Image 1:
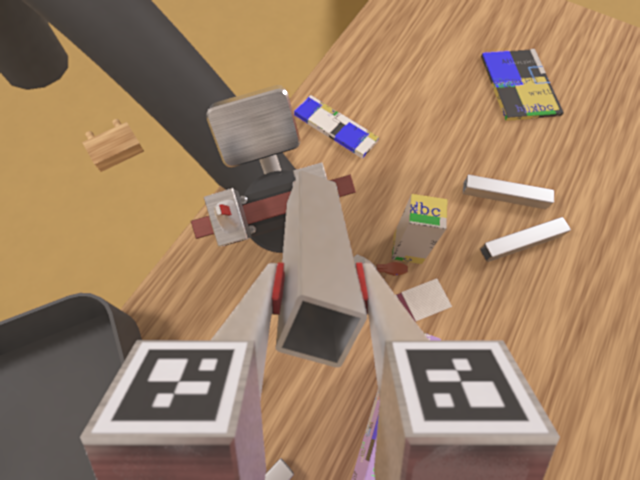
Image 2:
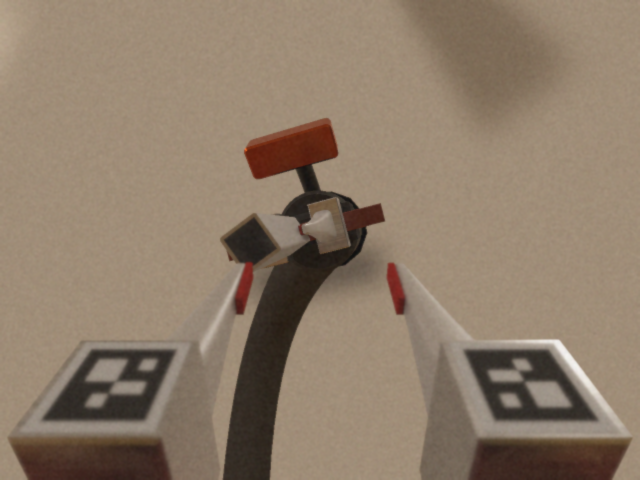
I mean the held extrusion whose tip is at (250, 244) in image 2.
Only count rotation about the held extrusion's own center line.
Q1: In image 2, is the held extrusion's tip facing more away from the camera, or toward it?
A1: Toward

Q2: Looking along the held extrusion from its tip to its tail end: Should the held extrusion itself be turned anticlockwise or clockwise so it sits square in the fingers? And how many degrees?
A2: 22 degrees clockwise

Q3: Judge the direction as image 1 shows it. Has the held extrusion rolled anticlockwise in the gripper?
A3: No

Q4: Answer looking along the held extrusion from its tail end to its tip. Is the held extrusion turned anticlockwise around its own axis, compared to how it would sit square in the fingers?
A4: No
